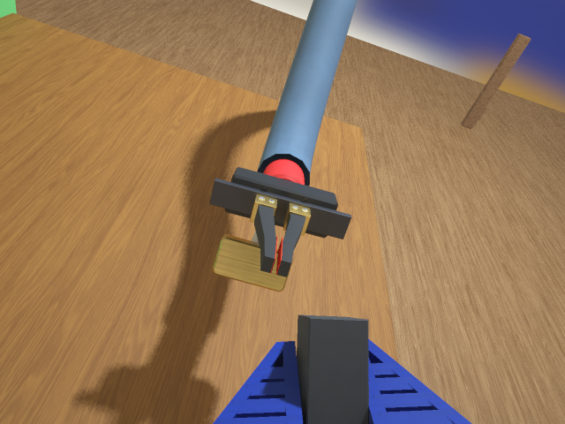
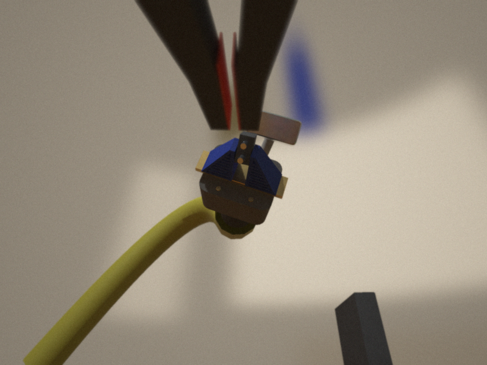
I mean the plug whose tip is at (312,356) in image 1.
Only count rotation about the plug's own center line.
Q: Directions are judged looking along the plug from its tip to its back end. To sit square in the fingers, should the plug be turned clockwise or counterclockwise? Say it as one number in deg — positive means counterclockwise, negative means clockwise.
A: -4
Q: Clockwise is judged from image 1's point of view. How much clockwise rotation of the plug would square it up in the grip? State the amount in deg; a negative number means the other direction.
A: -4
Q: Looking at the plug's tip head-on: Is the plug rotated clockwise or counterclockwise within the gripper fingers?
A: counterclockwise
